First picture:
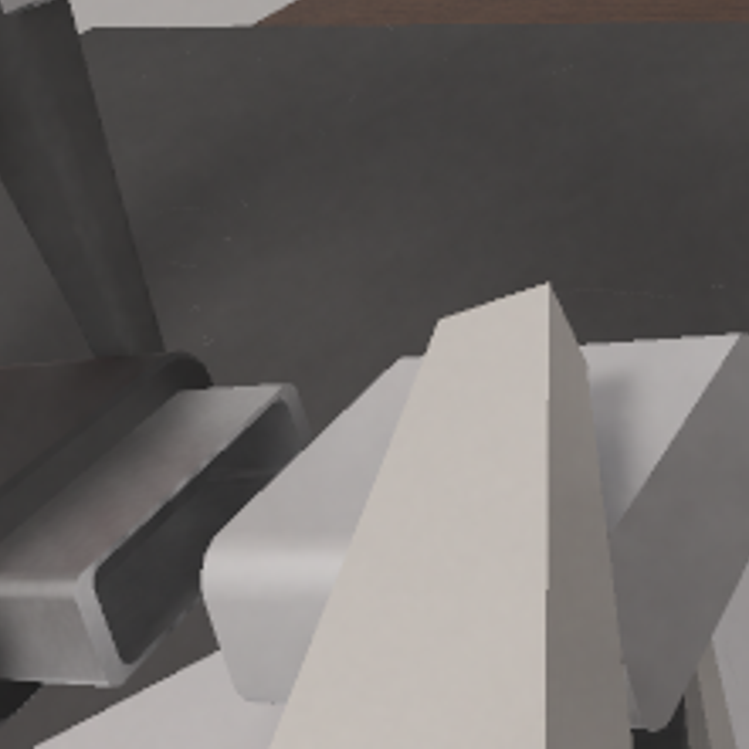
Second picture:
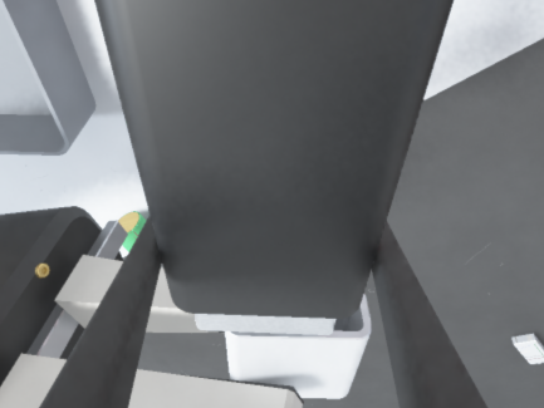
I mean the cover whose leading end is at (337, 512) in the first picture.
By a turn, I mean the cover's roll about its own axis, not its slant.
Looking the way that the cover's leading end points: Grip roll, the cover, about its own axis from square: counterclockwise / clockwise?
clockwise
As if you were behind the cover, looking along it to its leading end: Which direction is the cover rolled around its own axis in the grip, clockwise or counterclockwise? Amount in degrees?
clockwise, 13°
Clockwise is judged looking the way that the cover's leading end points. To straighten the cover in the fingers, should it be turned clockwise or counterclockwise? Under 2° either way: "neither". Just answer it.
counterclockwise
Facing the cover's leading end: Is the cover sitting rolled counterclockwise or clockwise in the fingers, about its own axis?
counterclockwise
